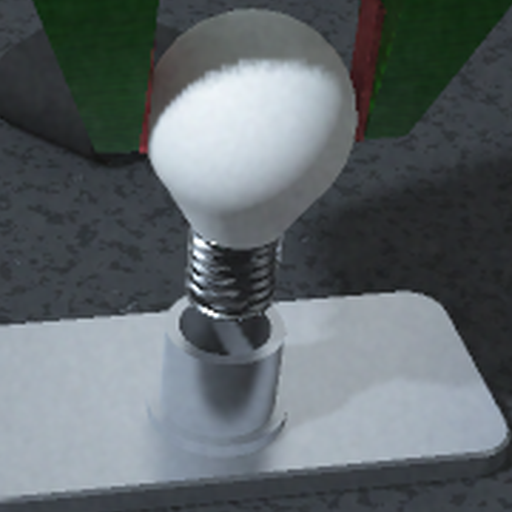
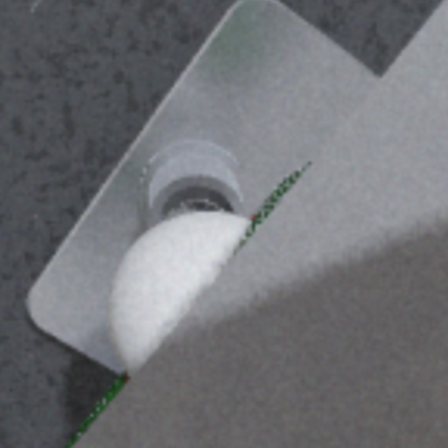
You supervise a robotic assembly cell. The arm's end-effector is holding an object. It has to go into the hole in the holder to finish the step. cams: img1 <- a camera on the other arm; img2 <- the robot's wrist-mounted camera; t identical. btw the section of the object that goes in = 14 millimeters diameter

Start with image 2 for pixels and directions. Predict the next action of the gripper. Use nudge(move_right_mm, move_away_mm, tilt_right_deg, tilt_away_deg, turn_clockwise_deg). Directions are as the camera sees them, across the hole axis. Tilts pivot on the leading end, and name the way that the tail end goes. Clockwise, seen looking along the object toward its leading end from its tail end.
nudge(0.2, 0.0, 0, 0, 0)
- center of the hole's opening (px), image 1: (225, 325)
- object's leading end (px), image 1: (229, 295)
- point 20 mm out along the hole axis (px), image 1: (236, 220)
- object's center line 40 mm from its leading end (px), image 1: (254, 65)
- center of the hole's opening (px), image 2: (197, 221)
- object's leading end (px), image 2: (197, 234)
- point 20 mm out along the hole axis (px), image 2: (202, 264)
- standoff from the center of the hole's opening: 6.1 mm
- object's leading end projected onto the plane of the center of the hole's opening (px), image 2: (196, 222)
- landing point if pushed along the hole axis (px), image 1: (226, 326)
